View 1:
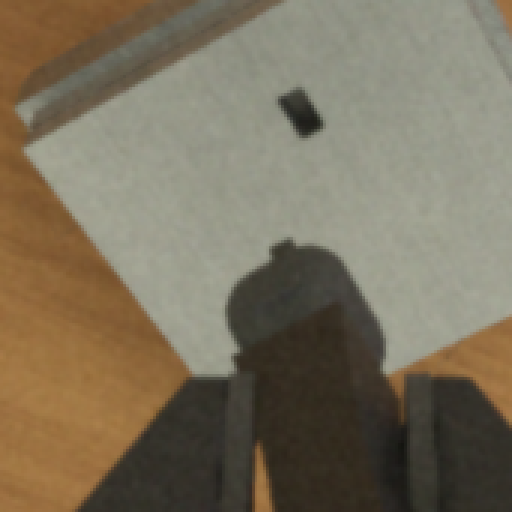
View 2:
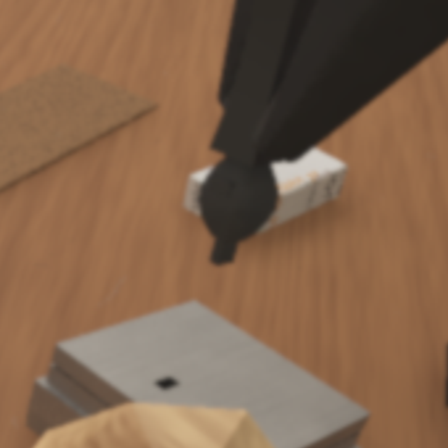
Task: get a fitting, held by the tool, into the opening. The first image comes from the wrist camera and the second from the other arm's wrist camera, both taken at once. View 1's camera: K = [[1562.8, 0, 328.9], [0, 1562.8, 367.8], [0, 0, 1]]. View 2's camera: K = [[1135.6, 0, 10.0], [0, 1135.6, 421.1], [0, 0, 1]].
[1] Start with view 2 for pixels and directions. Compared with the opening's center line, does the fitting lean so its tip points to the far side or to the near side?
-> near side
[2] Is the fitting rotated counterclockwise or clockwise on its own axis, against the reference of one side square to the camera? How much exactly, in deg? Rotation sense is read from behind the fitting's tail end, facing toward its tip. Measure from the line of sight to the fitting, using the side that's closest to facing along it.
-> Hard to tell from this view: probably between 62.0° clockwise and 15.0° clockwise. A closer look or another angle would help.
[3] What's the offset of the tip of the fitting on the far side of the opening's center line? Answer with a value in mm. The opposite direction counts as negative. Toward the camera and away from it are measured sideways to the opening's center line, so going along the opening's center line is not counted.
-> -0.5
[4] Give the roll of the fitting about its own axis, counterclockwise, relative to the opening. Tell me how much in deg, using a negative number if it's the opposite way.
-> -2.3
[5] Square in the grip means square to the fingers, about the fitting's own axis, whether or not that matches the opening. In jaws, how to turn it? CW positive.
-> +27.5°
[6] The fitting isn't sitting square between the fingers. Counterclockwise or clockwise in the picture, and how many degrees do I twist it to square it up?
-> Clockwise, 27.5°
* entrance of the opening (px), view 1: (301, 113)
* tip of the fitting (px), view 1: (291, 260)
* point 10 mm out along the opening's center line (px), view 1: (303, 154)
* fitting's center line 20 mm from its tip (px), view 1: (315, 372)
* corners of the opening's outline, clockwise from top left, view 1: (277, 99), (300, 87), (325, 126), (302, 139)
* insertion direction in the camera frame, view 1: [-0.03, -0.56, 0.83]
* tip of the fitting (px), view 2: (221, 262)
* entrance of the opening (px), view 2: (166, 383)
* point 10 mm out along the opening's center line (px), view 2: (181, 341)
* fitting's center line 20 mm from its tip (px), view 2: (248, 159)
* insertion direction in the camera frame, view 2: [-0.21, 0.80, 0.56]
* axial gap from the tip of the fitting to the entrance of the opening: 28.8 mm
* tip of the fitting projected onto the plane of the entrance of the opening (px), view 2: (176, 387)
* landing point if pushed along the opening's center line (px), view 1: (288, 127)
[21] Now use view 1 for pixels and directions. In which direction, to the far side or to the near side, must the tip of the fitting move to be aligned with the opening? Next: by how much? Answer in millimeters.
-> 1.6 mm to the near side
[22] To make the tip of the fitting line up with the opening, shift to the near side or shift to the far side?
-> near side
